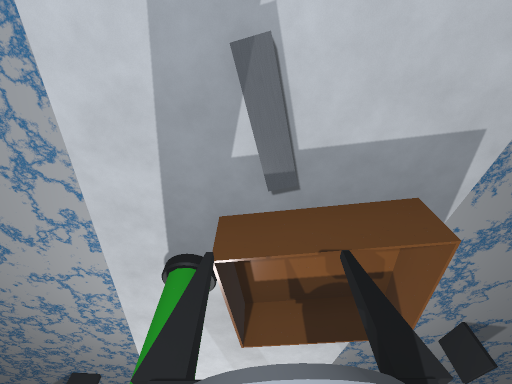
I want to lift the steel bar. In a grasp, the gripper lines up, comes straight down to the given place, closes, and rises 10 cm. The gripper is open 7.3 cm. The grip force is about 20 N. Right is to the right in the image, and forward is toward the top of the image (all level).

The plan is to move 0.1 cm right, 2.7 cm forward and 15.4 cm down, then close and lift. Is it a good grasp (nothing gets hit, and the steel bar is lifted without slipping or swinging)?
Yes
